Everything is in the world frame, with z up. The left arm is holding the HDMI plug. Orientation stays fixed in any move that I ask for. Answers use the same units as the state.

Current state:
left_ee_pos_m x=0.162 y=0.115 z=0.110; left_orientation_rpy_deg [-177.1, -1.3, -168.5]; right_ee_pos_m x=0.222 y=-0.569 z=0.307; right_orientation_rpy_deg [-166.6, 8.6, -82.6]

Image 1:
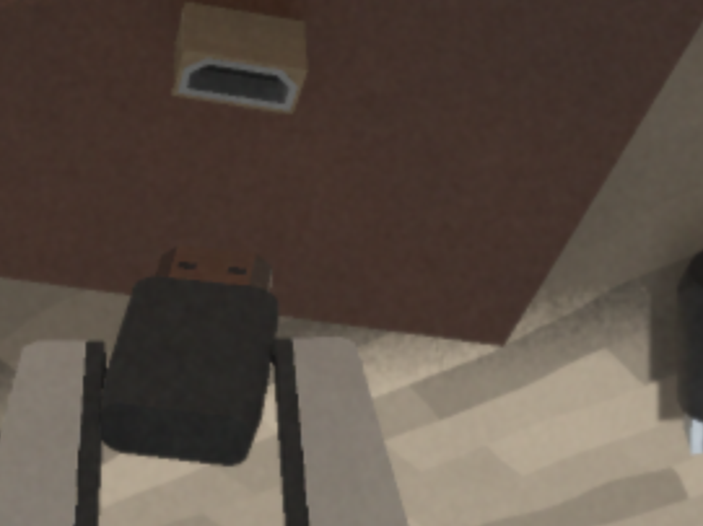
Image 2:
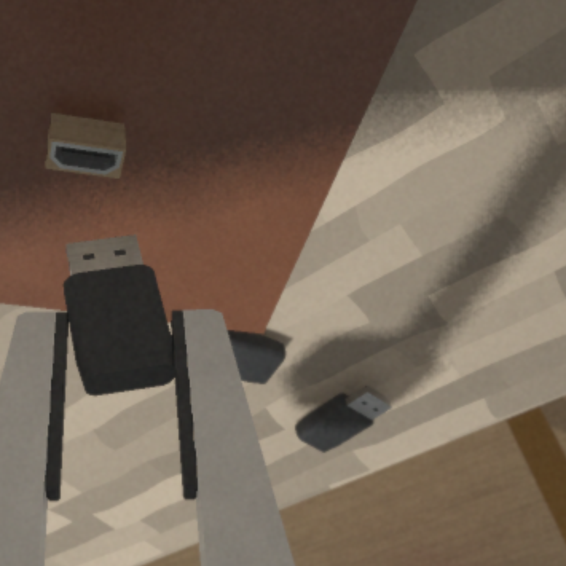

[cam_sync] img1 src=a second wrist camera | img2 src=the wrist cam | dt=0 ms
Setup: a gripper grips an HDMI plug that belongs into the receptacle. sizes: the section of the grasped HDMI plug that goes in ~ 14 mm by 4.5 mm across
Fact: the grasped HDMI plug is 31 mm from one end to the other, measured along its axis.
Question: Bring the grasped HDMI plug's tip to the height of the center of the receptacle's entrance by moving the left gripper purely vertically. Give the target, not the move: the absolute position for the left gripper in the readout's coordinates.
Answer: x=0.162 y=0.115 z=0.077
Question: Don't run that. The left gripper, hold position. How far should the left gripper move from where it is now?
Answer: x=0.000 y=0.000 z=0.000
